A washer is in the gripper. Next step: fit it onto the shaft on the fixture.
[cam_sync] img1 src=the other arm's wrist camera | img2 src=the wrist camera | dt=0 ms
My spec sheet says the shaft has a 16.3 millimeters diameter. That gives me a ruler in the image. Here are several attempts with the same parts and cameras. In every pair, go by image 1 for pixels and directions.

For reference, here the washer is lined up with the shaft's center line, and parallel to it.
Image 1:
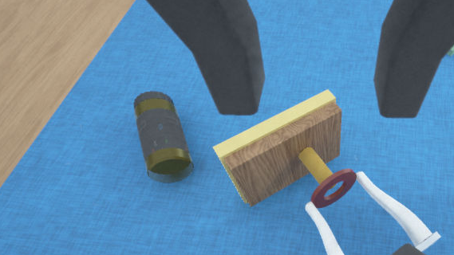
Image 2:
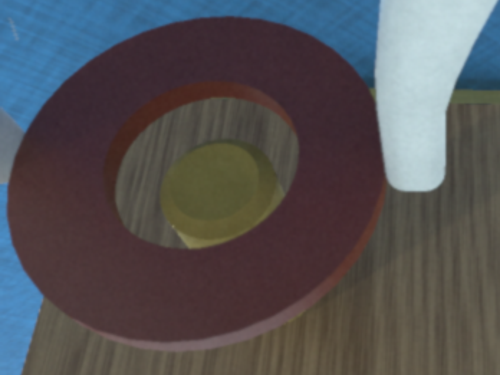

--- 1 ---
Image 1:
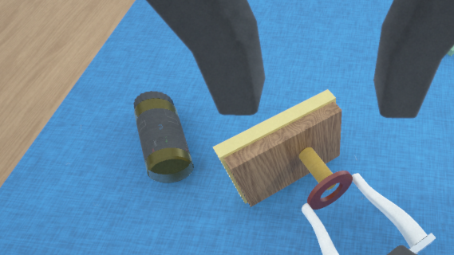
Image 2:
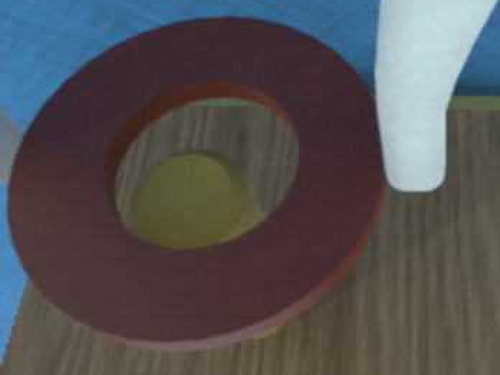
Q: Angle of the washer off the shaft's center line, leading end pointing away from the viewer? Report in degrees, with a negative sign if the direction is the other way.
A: 0

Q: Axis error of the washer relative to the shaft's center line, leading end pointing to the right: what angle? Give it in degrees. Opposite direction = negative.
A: 0
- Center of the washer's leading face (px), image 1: (328, 188)
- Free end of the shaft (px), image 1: (331, 185)
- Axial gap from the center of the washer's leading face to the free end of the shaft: 0 mm
